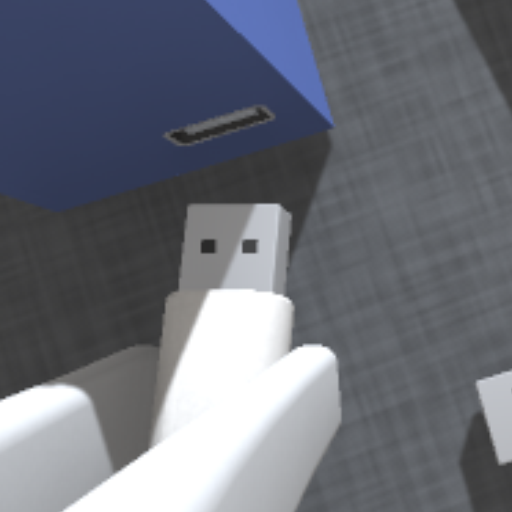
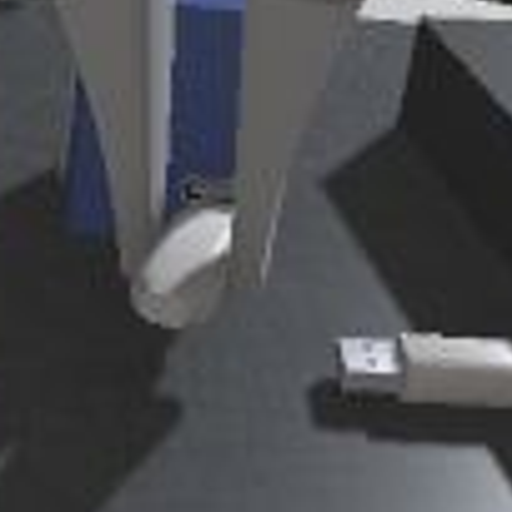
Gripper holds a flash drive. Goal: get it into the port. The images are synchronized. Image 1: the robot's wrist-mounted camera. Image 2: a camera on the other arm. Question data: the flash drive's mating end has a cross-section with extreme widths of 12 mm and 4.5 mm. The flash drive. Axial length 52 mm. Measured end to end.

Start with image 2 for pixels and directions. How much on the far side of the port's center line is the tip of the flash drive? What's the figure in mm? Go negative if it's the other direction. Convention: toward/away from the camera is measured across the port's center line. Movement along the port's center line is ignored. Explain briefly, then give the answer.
Image 2: tip at (221, 212), port at (214, 191)
Image 1: tip at (240, 209), port at (220, 126)
Let g be the gap along the axis, d the offset away from image 2's camera, and s the offset to the right in image 2
s ≈ 0.5 mm
In image 2 it looks 4.7 mm out along the axis: 0.48 g + 0.87 d = 4.7
In image 1 it looks 10.9 mm out along the axis: 0.93 g + 0.3 d - 0.21 s = 10.9
Solving: g = 12.3 mm, d = -1.4 mm
Answer: -1.4

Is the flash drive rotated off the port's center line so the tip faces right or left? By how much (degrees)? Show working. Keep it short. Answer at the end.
Tip at (221, 212)
50 mm back along its center line: (166, 305)
If it were straight, that would be at (247, 346)
The difference has a component of 71.6 px left
At about 5.56 px/mm, that's 71.6 / 5.56 = 12.9 mm
Its back end leans asin(12.9 / 50) = 15° that way, so its tip points right
Answer: 15 deg right

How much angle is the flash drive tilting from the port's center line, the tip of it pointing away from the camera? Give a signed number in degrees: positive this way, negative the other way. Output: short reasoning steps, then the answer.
Tip at (221, 212)
50 mm back along its center line: (166, 305)
If it were straight, that would be at (247, 346)
The difference has a component of 47.1 px toward the camera
At about 4.58 px/mm, that's 47.1 / 4.58 = 10.3 mm
Its back end leans asin(10.3 / 50) = 12° that way, so its tip points away from the camera
Answer: +12
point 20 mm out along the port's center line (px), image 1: (260, 266)
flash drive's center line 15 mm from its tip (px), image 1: (229, 321)
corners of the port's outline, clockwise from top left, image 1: (167, 134), (258, 106), (272, 117), (184, 144)
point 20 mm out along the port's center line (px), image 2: (223, 237)
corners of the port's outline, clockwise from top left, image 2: (187, 179), (244, 183), (241, 203), (184, 199)
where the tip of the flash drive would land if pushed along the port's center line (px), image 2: (215, 185)
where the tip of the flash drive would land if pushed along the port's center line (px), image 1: (216, 122)
